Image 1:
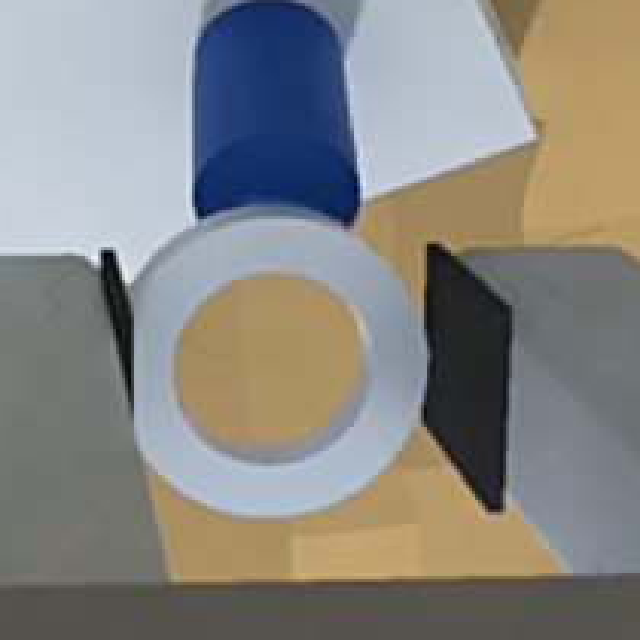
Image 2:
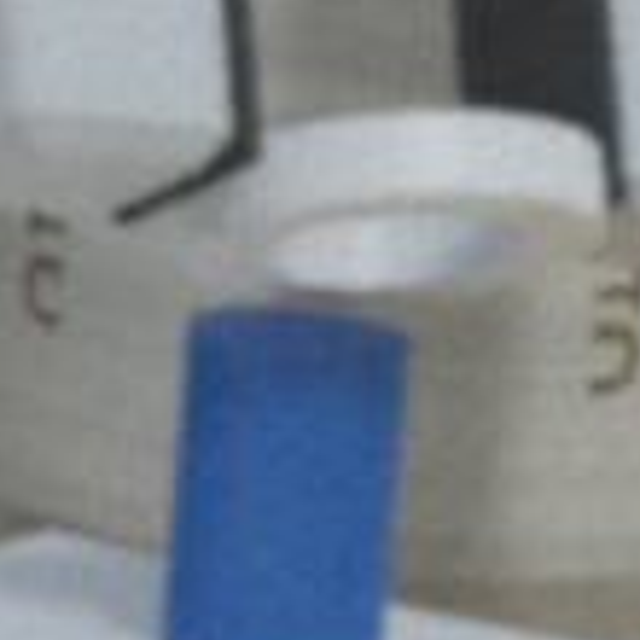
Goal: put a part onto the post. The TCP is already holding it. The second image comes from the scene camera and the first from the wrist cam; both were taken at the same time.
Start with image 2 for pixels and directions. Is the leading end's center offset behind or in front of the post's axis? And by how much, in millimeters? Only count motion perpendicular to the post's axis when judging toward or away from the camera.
8.2 mm in front
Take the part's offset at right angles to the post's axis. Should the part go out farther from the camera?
Yes
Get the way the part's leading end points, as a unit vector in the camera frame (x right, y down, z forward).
[0.09, 0.99, -0.12]
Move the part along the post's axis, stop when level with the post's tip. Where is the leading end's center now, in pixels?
[386, 367]
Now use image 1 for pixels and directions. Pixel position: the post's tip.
[276, 199]
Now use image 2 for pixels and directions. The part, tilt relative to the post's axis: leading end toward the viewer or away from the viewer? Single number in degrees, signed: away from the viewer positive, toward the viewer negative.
-25
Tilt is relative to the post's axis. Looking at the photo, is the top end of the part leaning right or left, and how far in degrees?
Left, 10°
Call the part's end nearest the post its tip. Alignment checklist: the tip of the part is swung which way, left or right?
right
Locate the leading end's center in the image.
[396, 251]
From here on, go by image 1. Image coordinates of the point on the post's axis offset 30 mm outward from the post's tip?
[296, 511]
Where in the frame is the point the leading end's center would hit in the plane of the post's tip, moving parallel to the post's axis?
[260, 295]
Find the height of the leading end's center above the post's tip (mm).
6.3
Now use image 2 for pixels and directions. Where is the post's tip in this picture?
[299, 329]
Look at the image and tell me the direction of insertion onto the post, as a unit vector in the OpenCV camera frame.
[-0.11, 0.95, 0.30]
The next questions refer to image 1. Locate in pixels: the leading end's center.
[262, 351]
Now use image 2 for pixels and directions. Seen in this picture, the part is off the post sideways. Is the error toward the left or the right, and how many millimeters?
Toward the right, 4.8 mm
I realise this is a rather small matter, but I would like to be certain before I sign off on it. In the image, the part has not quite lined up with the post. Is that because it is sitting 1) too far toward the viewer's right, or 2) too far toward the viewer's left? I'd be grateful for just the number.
1
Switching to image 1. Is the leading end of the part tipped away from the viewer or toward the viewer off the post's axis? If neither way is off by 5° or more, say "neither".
Away
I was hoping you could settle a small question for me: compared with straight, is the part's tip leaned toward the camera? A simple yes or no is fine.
No
